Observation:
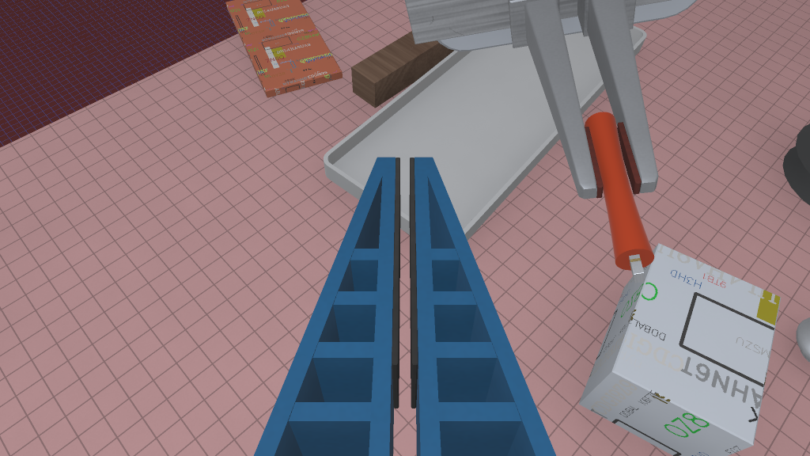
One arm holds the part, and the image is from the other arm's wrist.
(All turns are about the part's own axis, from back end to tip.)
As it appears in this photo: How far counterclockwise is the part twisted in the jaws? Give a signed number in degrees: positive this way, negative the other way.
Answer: +9.0
